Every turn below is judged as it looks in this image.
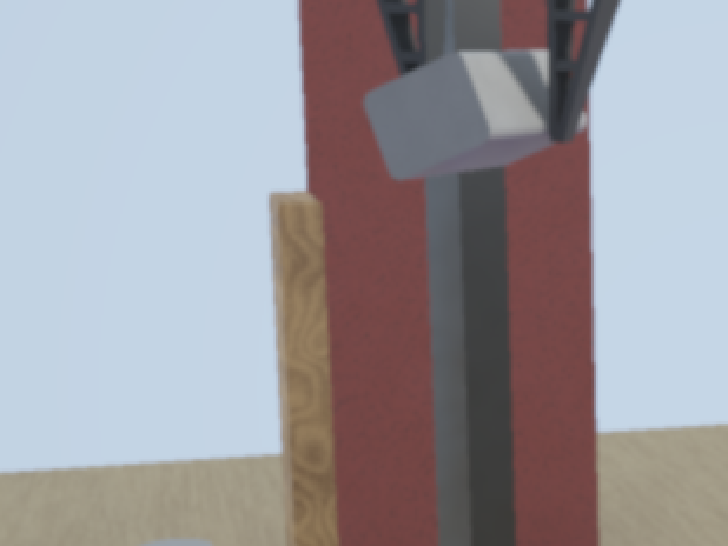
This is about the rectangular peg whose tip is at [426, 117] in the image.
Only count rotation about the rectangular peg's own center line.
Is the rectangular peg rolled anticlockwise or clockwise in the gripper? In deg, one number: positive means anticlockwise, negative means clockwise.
24

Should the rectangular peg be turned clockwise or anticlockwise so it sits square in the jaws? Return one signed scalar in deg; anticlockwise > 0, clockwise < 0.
-24
